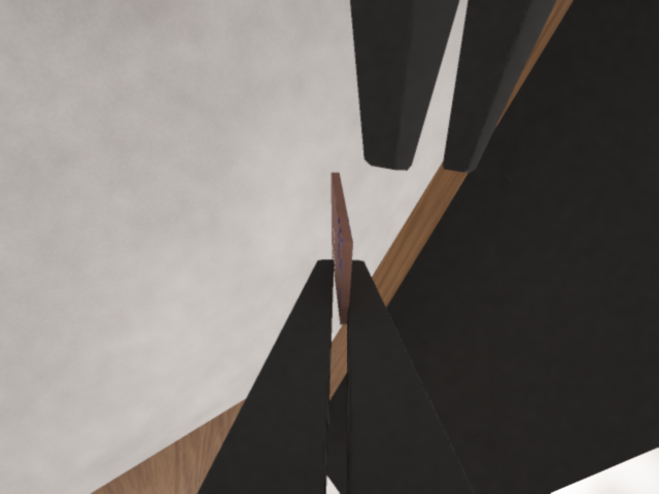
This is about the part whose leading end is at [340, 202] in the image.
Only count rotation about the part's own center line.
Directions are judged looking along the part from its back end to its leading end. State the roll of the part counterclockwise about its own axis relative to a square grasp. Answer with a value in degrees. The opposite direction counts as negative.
-7
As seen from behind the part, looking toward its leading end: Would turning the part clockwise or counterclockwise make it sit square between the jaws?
Counterclockwise
